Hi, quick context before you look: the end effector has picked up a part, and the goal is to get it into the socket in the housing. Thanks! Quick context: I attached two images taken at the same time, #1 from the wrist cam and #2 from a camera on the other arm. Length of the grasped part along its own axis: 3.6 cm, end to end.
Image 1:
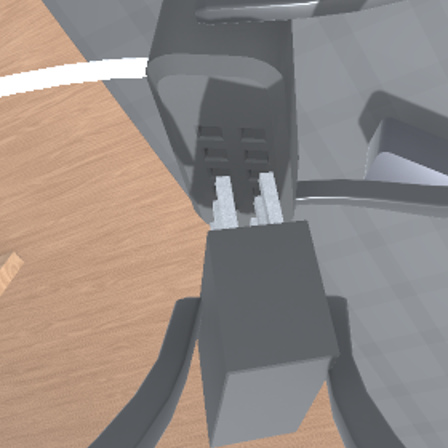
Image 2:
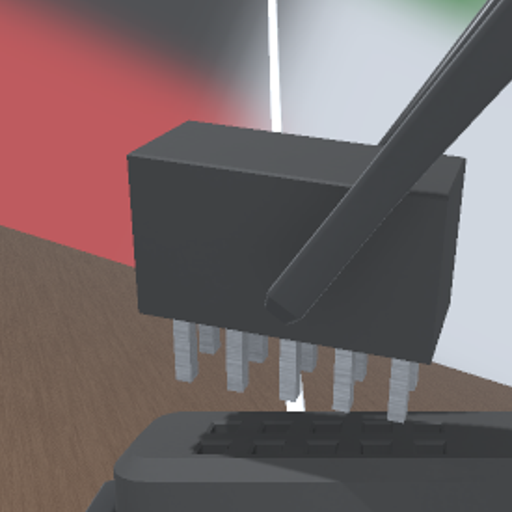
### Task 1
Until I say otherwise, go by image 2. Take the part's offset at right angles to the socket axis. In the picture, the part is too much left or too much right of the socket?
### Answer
Too much left
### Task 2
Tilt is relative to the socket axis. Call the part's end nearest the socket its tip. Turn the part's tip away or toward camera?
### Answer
toward
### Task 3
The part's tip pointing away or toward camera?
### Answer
away
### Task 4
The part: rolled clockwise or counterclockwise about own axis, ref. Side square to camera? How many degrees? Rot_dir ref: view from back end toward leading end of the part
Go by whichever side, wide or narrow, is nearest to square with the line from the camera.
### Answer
Clockwise, 18°
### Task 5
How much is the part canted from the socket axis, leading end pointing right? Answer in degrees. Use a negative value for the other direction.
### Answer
-2
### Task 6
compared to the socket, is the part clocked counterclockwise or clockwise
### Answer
clockwise
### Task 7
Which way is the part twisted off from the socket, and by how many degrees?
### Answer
Clockwise, 11°
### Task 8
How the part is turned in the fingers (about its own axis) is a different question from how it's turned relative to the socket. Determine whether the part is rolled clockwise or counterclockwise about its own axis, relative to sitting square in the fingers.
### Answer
Clockwise
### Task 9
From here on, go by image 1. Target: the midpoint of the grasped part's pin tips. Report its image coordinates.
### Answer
(236, 222)
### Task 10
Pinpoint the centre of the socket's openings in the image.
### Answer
(239, 175)
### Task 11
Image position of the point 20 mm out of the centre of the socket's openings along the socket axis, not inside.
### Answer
(226, 270)
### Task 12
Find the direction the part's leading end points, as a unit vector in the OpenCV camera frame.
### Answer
[-0.21, -0.76, 0.62]
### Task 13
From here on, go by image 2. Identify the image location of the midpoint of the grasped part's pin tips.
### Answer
(298, 381)
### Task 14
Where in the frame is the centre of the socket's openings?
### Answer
(323, 436)
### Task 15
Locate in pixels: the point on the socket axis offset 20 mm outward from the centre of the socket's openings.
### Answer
(321, 308)
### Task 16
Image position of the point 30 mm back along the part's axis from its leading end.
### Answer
(303, 194)
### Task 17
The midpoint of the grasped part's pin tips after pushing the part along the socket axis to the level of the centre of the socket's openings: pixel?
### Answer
(299, 436)
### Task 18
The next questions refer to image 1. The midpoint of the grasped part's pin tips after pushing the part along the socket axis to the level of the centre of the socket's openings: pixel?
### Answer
(241, 183)
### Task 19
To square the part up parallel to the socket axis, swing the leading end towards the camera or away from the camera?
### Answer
Towards
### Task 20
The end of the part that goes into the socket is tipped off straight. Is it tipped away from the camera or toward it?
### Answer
away
